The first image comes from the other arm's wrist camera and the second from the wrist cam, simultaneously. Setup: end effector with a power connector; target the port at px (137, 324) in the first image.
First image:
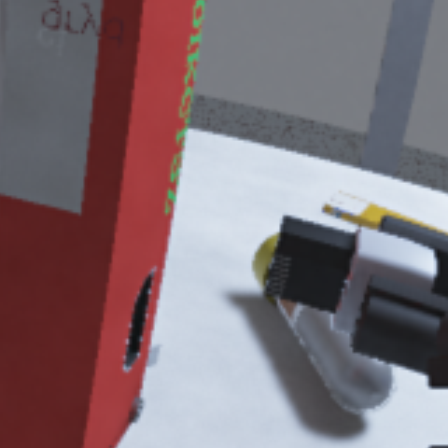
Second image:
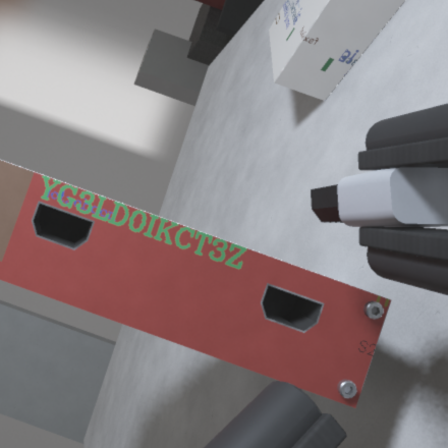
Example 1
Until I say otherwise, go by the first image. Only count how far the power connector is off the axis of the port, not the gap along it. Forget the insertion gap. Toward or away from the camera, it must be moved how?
Toward the camera
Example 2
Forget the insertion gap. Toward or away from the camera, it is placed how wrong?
Too far away from the camera
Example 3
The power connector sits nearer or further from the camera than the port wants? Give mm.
Further, 30.5 mm.
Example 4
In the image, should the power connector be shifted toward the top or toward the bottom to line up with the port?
Toward the bottom
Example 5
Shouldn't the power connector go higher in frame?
No
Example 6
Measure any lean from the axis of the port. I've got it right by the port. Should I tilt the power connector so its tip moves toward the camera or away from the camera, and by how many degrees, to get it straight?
Tip away from the camera, 5°
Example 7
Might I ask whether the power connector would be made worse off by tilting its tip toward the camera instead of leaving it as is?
Yes
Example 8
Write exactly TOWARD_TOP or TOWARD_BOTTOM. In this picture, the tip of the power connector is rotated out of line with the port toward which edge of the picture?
TOWARD_BOTTOM
